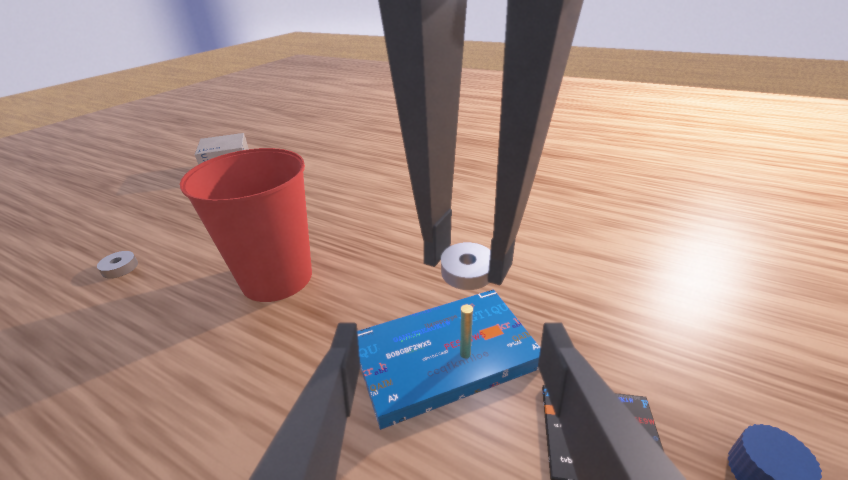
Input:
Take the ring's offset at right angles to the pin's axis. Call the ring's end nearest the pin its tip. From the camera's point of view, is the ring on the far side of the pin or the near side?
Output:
The near side
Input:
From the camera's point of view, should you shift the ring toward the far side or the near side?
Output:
The far side
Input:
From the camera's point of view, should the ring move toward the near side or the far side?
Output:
Toward the far side.
